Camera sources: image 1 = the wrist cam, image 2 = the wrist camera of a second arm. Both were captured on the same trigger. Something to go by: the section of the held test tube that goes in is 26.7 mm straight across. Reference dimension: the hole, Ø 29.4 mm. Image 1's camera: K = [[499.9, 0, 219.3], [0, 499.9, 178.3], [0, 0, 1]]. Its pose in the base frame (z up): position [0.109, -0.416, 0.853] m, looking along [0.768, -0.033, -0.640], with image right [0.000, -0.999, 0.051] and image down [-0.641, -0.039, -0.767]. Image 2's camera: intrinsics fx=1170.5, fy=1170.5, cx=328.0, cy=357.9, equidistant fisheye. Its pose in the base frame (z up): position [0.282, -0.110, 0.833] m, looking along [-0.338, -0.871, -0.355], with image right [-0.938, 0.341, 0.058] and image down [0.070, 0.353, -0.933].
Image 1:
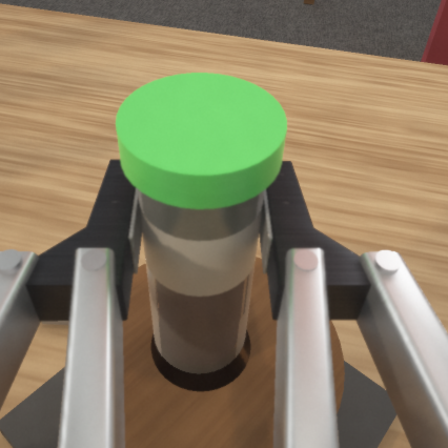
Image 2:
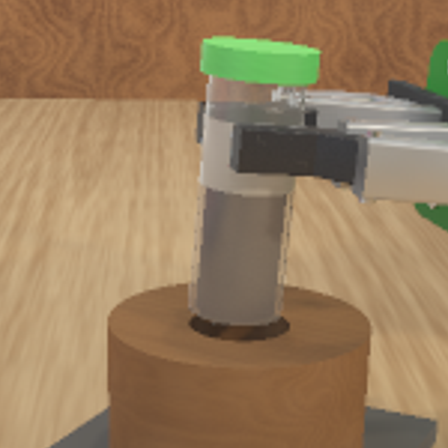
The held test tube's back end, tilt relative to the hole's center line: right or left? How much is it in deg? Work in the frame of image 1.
left, 1°
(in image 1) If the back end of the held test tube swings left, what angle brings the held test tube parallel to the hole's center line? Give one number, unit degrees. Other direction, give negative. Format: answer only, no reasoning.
-1
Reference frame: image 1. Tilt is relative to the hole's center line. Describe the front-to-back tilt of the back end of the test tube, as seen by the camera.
Leaning toward the camera
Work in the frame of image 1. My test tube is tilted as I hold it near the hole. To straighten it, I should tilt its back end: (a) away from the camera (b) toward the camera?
a
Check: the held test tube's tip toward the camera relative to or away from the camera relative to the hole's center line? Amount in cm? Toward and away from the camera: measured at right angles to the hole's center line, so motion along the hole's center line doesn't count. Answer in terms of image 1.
away, 0.17 cm
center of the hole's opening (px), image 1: [201, 343]
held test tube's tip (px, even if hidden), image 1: [199, 331]
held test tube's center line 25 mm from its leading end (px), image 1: [200, 280]
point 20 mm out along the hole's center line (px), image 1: [203, 302]
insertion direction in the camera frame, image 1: [-0.05, 0.77, 0.64]
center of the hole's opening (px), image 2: [239, 323]
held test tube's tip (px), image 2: [234, 312]
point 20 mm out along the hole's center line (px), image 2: [241, 257]
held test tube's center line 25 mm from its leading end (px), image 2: [242, 229]
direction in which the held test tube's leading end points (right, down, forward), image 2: [-0.12, 0.93, 0.35]
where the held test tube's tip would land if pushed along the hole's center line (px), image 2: [234, 324]
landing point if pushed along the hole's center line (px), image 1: [199, 338]
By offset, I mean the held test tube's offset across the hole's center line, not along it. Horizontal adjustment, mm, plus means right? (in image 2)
1.5 mm
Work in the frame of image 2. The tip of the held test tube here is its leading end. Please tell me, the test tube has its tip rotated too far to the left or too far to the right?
Too far to the left.
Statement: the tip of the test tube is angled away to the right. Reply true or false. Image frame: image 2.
false
